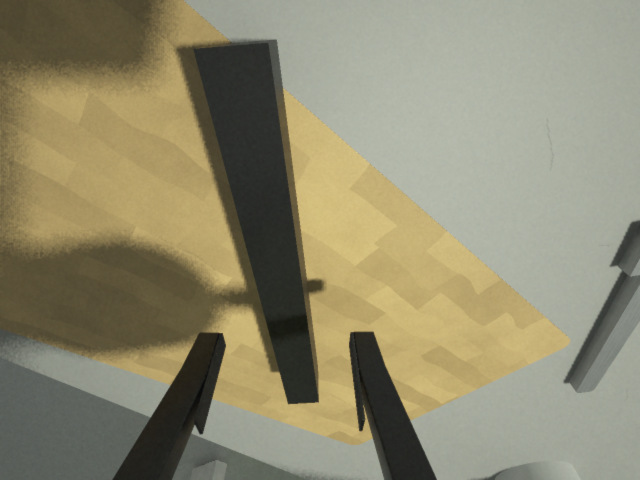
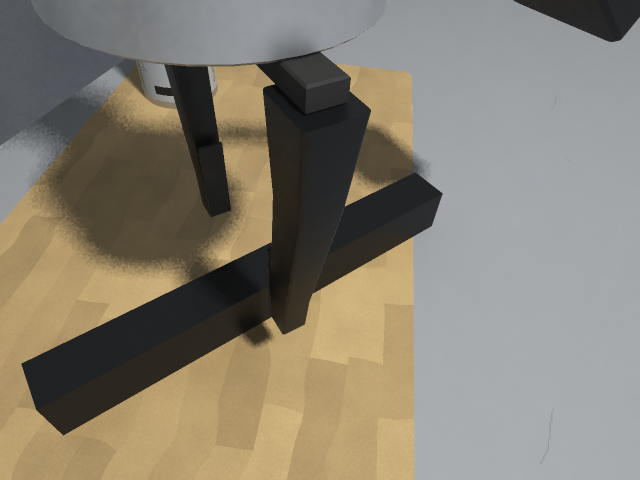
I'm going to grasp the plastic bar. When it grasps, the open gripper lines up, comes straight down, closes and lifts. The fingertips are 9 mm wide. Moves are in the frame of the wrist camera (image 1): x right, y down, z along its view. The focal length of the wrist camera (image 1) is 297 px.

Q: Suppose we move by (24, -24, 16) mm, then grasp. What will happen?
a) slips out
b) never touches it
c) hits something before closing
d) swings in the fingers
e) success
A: c
